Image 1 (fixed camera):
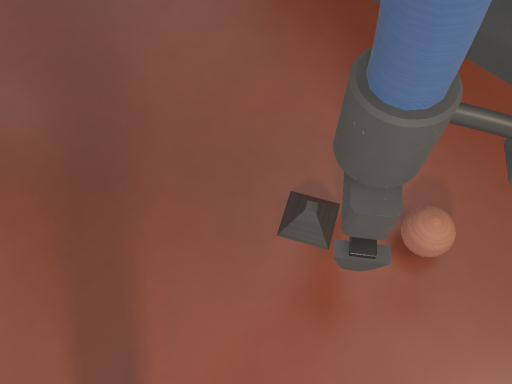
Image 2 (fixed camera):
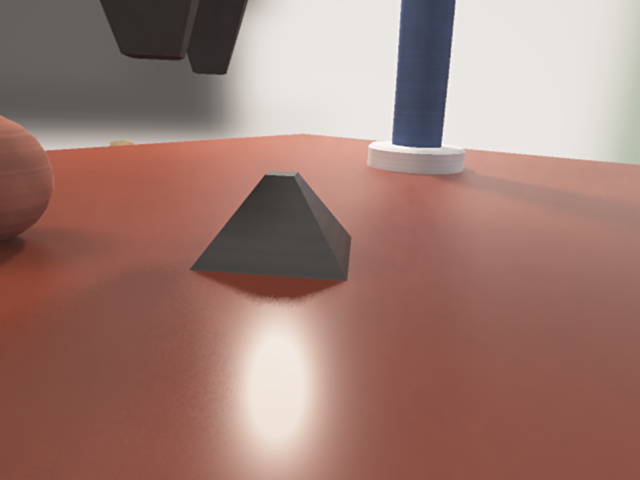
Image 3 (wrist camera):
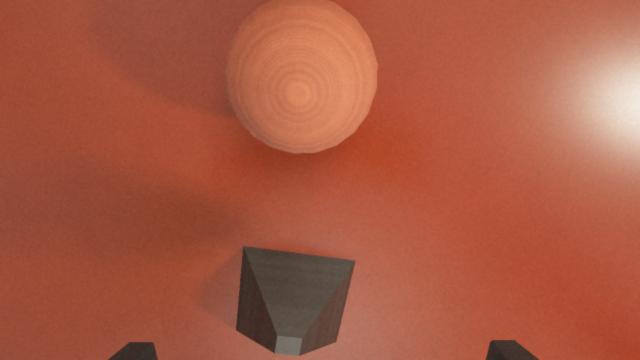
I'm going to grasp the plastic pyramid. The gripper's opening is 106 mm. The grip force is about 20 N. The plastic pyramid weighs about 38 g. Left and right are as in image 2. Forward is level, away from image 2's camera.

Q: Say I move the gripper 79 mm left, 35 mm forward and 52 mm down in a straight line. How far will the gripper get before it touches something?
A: About 74 mm
